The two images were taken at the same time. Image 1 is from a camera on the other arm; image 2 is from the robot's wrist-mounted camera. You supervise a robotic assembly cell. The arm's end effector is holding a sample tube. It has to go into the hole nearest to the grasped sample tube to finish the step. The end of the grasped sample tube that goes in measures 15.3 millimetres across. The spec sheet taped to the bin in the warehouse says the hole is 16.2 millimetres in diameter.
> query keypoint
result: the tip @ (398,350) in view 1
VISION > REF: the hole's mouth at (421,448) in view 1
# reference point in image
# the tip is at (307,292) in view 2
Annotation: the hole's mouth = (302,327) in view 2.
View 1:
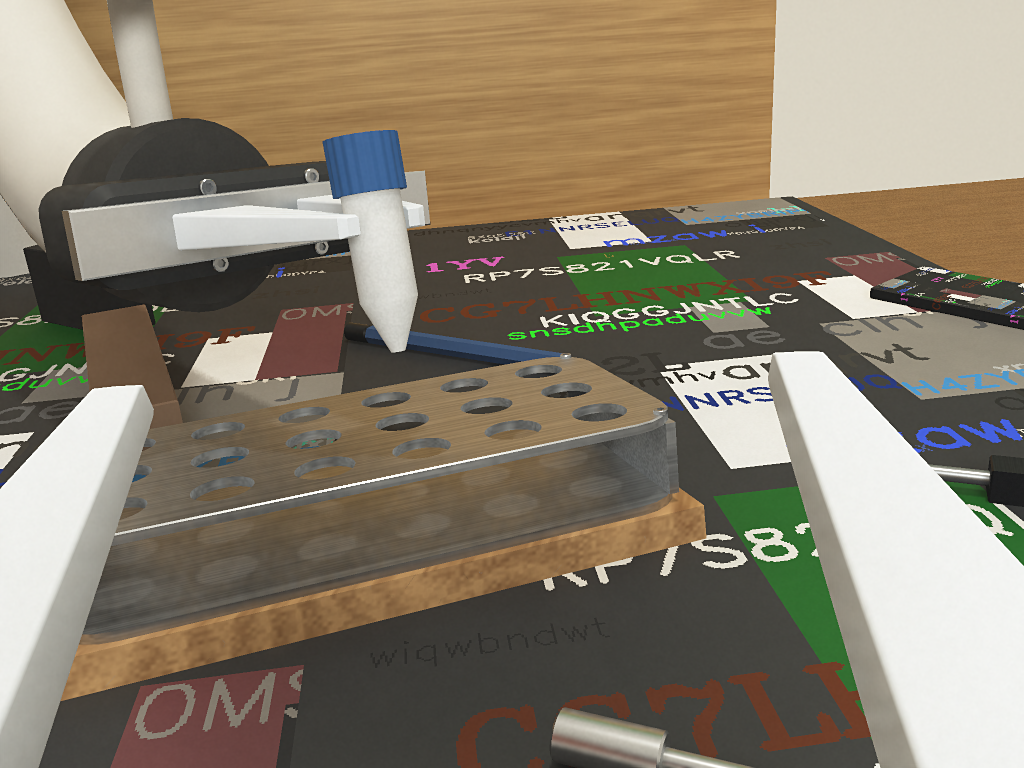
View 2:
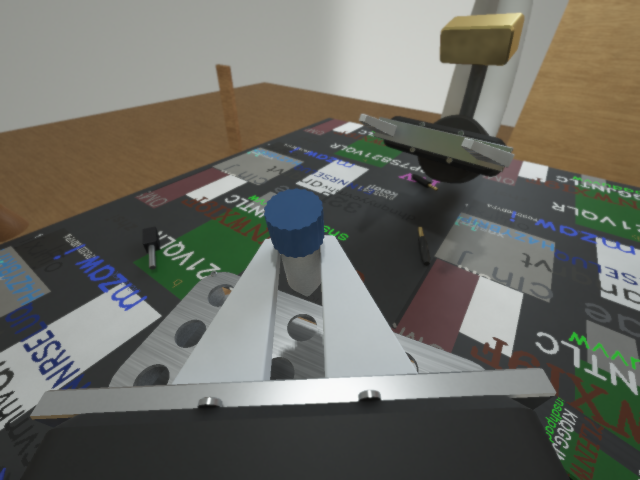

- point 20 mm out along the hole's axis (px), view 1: (412,378)
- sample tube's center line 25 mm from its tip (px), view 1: (381,256)
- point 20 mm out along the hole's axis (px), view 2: (299,306)
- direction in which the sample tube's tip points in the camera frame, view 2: [0.05, 0.63, 0.77]
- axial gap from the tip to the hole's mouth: 2.89 cm
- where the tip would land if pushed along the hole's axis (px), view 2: (310,324)
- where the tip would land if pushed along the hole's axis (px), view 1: (412,453)
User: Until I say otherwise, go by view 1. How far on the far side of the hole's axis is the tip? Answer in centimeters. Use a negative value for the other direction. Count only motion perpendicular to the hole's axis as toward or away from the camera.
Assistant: -0.36
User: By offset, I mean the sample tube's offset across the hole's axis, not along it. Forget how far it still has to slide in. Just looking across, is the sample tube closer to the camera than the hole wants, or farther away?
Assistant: closer
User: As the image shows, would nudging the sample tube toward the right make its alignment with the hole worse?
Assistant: No
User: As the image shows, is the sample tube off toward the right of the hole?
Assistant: No
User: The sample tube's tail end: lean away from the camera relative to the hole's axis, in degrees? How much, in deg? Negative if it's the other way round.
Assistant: 7
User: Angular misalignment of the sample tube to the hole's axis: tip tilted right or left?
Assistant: right
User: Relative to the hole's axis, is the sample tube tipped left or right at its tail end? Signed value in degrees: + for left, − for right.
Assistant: 2
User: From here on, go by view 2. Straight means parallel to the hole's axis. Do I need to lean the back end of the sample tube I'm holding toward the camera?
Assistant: No.
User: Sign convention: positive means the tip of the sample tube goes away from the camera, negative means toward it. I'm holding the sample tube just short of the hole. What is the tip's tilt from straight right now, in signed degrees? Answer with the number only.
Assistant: 6
